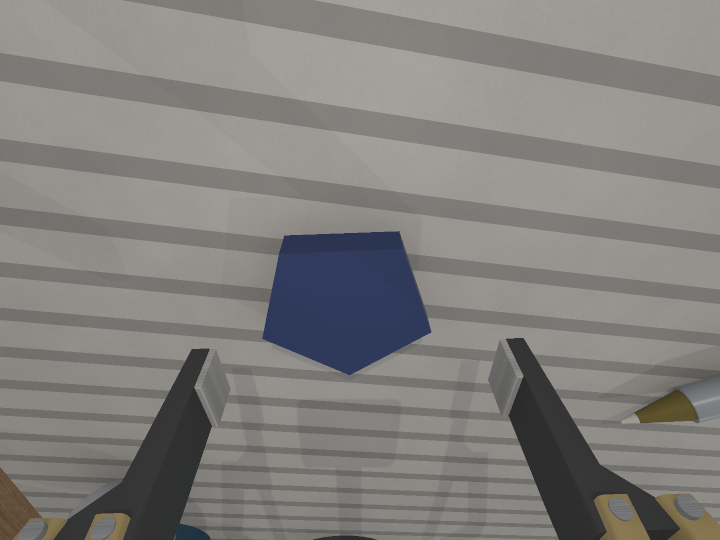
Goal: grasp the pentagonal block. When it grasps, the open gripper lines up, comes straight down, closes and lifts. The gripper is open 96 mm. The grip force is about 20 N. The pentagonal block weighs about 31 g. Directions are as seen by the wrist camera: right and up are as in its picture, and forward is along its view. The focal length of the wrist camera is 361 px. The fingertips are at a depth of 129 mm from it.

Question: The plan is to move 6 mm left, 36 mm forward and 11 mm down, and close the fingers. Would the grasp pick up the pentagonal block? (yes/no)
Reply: no

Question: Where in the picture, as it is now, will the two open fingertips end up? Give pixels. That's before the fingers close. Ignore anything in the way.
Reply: (241, 371) and (451, 364)

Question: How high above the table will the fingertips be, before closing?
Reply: 4 mm
